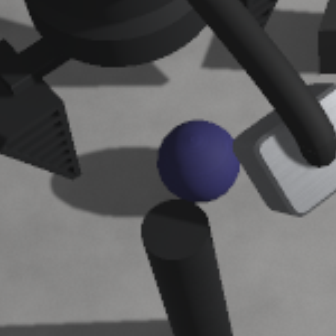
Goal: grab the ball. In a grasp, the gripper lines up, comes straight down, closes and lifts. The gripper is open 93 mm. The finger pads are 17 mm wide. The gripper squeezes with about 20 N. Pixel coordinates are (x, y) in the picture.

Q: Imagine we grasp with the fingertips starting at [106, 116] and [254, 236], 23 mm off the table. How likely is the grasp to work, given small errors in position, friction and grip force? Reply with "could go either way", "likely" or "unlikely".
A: could go either way
